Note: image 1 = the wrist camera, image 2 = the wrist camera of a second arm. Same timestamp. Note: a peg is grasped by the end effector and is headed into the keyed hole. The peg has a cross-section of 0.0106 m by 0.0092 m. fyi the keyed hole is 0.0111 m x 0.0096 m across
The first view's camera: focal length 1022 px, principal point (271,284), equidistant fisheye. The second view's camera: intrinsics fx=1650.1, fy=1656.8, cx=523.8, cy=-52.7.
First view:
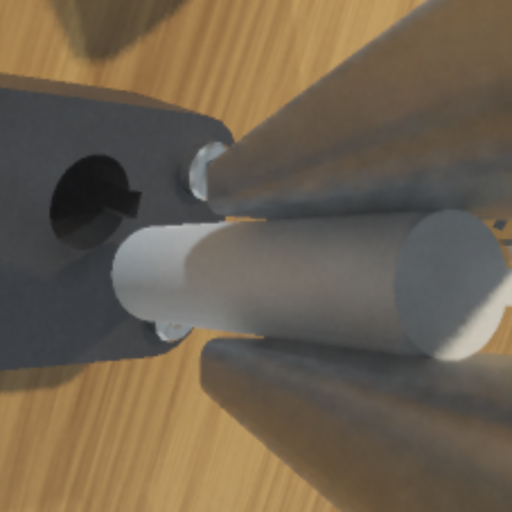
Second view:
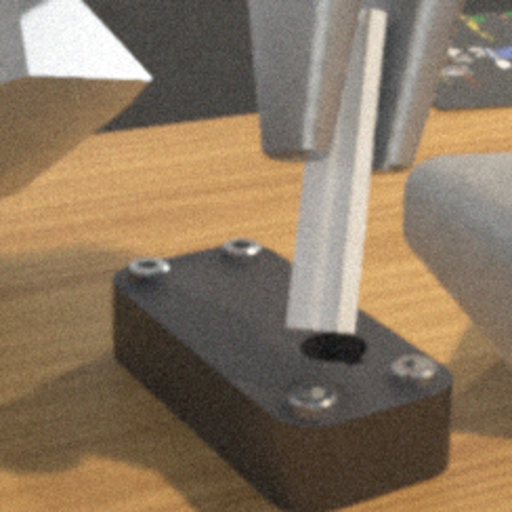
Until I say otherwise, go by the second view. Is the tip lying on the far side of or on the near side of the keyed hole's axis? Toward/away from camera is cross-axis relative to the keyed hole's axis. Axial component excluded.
near side
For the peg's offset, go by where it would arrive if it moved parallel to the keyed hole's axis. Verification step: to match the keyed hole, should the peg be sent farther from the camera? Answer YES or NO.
YES
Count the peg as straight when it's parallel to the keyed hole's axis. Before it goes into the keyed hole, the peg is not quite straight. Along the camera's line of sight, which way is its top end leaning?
Away from the camera
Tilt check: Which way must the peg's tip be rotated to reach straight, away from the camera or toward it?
The tip must be rotated 25° away from the camera.
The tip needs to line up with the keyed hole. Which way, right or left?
right
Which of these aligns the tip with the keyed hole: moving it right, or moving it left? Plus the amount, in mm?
right, 1.9 mm
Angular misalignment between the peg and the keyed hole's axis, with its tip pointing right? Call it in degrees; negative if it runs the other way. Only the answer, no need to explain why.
-5
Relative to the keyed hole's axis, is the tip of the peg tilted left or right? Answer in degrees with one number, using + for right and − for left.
-5
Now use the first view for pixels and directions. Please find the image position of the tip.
(155,274)
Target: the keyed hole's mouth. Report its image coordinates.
(90,202)
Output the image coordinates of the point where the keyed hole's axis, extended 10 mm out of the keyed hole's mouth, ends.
(157,233)
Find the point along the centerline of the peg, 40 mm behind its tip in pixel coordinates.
(419,283)
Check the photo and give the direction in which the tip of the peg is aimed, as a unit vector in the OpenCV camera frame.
[-0.51, -0.02, 0.86]
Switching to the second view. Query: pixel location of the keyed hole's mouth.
(333,346)
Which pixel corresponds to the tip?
(320,330)
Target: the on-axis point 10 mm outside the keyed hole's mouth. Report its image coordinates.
(335,279)
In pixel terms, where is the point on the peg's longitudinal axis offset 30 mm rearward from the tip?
(344,109)
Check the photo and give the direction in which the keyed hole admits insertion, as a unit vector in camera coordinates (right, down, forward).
[-0.04, 0.98, 0.20]
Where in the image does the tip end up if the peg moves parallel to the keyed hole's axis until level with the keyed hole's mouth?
(319,370)
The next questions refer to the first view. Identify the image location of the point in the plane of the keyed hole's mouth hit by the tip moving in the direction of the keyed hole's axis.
(119,255)
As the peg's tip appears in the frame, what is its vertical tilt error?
Tip tilted down
